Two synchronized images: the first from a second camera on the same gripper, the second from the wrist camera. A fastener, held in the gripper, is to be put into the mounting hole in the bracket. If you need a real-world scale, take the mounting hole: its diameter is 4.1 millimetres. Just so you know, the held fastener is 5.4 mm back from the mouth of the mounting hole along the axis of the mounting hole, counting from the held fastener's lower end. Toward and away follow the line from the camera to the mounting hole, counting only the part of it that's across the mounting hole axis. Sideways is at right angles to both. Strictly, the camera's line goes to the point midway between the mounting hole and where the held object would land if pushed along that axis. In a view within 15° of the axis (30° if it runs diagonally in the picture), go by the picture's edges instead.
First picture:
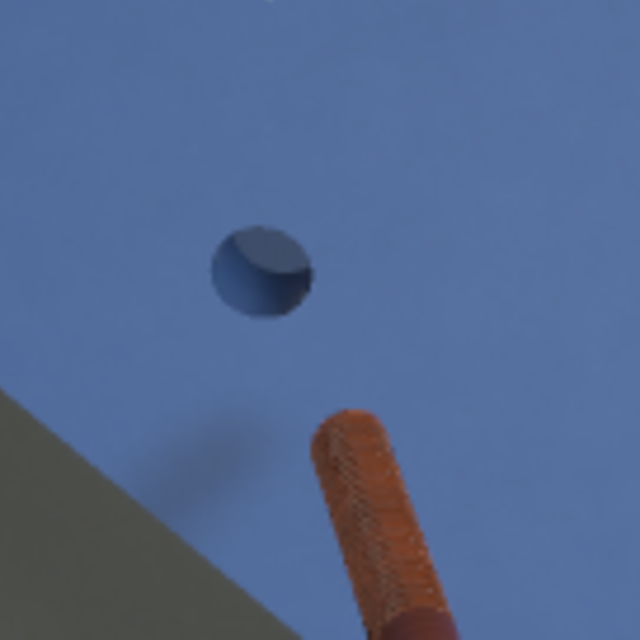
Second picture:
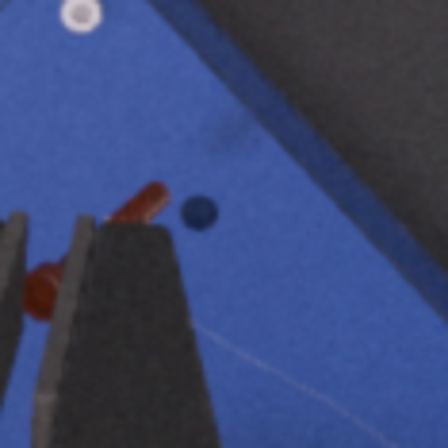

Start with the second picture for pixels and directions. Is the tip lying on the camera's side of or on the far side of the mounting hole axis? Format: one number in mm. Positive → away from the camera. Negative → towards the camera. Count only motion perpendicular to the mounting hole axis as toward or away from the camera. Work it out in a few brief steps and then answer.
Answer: The second picture: tip at (157, 194), mounting hole at (199, 213)
The first picture: tip at (347, 441), mounting hole at (261, 272)
Let g be the gap along the axis, d the offset away from the second picture's camera, and s the offset to the right in the second picture
s ≈ -4.4 mm
In the second picture it looks -1.7 mm out along the axis: 0.41 g + 0.91 d + 0.03 s = -1.7
In the first picture it looks 4.5 mm out along the axis: 0.52 g - 0.78 d + 0.34 s = 4.5
Solving: g = 5.3 mm, d = -4.1 mm
So: -4.1
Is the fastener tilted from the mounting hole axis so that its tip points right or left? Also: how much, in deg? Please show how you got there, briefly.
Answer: Tip at (157, 194)
20 mm back along its center line: (65, 275)
If it were straight, that would be at (146, 289)
The difference has a component of 82.5 px left
At about 11.52 px/mm, that's 82.5 / 11.52 = 7.2 mm
Its rear end leans asin(7.2 / 20) = 21° that way, so its tip points right
So: Right, 21°
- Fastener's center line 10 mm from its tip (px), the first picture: (397, 589)
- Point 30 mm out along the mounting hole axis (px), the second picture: (192, 364)
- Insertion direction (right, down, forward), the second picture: [-0.02, -0.19, 0.98]
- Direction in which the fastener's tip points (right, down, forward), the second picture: [0.34, -0.15, 0.93]
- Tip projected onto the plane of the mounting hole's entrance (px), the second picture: (160, 173)
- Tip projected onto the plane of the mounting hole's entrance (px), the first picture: (374, 367)
